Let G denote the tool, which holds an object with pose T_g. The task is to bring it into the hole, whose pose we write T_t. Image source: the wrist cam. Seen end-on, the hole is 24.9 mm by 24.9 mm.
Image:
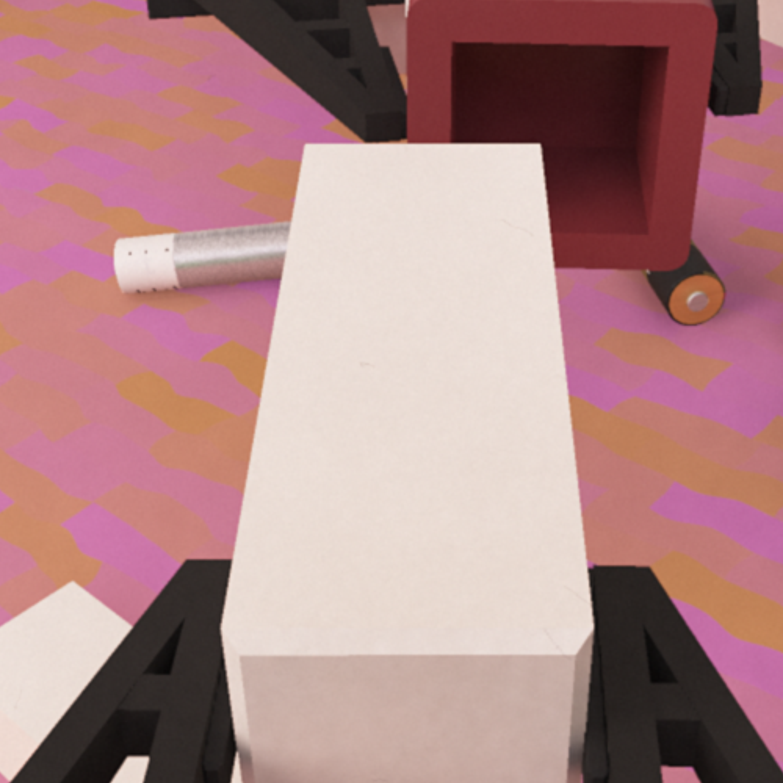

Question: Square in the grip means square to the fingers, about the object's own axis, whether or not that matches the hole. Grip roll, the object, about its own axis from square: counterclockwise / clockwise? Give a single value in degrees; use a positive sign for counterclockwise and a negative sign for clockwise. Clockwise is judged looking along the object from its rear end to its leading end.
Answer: 0
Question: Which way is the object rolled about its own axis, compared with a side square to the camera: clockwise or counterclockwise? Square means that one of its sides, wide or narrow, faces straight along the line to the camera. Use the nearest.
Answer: counterclockwise
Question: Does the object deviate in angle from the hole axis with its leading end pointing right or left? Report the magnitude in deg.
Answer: left, 2 deg
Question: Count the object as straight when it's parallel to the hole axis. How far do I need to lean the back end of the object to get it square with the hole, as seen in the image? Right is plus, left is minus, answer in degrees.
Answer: -2°
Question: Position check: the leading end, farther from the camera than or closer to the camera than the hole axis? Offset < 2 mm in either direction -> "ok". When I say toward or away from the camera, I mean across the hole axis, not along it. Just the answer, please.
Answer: ok
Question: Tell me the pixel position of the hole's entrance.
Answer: (554, 142)
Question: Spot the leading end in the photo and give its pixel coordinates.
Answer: (424, 239)
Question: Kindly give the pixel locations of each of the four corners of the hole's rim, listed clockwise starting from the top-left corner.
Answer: (451, 41), (669, 46), (649, 234), (449, 230)
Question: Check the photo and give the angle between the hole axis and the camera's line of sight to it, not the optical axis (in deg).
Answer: 27 deg
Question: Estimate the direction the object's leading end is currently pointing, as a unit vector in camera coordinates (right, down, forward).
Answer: [0.00, -0.59, 0.81]
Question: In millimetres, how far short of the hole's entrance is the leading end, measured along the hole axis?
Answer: 21.6 mm
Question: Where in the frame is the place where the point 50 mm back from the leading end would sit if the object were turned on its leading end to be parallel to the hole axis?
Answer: (396, 558)
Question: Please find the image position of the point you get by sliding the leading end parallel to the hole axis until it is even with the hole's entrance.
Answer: (432, 147)
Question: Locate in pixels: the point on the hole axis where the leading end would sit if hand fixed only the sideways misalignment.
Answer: (560, 234)
